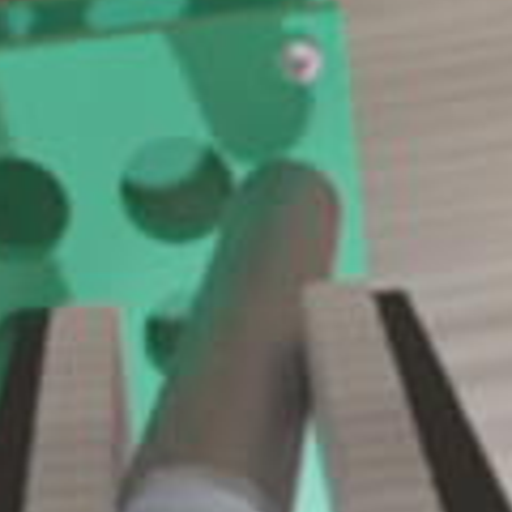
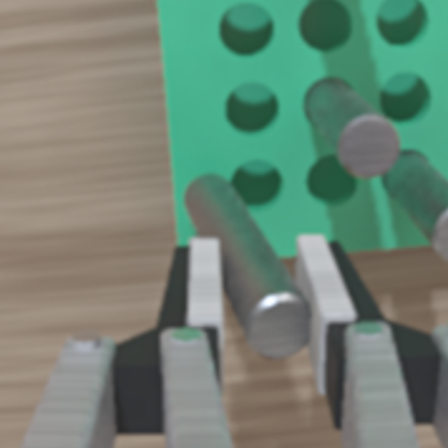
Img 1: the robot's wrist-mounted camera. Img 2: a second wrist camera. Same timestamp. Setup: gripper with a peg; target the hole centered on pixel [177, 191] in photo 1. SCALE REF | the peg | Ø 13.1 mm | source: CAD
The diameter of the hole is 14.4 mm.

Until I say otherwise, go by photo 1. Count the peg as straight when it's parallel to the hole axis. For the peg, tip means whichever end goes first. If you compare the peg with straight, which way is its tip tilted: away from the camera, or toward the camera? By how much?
Away from the camera, 3 degrees
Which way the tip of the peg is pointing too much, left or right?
It points too much to the right.
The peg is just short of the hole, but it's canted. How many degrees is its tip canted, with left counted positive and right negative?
-9°
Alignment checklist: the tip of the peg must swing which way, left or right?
left
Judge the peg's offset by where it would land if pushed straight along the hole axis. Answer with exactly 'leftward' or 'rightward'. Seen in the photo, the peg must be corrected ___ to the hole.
leftward
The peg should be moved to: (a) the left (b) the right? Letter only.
a
